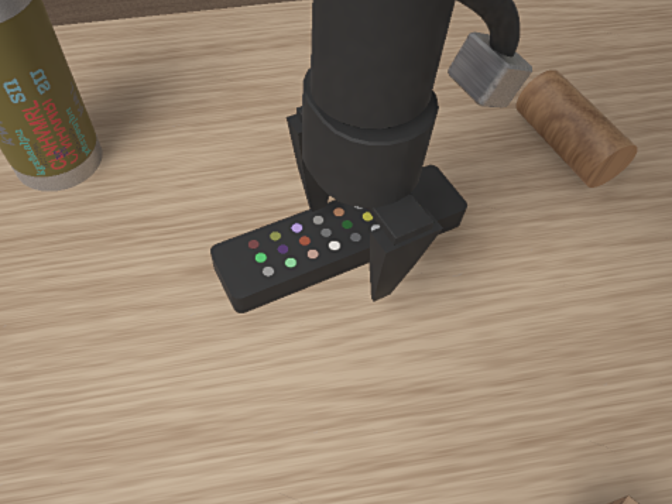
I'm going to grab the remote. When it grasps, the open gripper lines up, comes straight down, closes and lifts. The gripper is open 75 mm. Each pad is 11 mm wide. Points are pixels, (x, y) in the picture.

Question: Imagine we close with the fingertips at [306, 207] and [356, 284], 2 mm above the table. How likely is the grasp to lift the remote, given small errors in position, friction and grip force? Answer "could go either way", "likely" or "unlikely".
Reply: likely
